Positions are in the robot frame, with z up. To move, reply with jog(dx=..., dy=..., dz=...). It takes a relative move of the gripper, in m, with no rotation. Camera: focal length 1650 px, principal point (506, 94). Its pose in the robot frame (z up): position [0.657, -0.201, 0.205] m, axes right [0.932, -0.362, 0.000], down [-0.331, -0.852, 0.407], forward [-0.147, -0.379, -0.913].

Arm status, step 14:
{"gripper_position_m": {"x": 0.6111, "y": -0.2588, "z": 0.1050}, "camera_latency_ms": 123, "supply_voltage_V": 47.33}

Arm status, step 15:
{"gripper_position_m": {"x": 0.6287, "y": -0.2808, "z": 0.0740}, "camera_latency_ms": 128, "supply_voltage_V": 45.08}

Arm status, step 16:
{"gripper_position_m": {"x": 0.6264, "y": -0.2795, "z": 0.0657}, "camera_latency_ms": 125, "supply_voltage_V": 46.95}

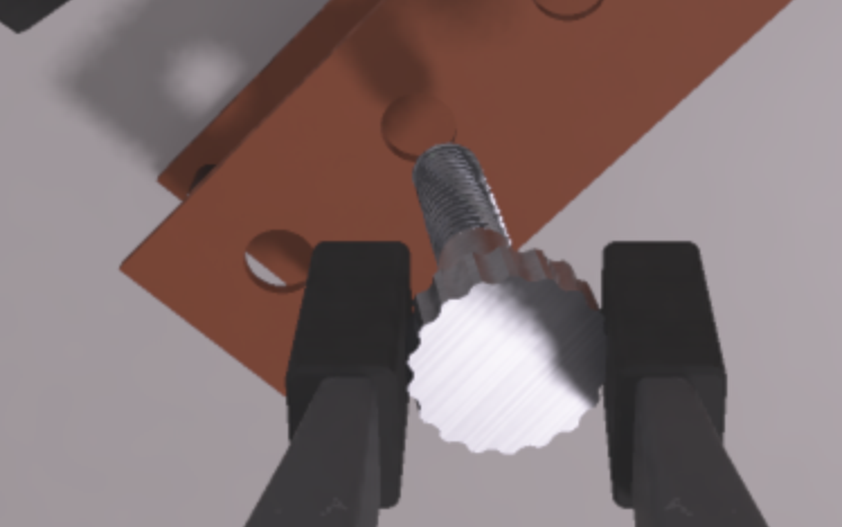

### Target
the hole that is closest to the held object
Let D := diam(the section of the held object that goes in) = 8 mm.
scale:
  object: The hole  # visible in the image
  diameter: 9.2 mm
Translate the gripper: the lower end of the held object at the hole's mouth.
jog(dx=-0.0034, dy=0.0014, dz=-0.0117)
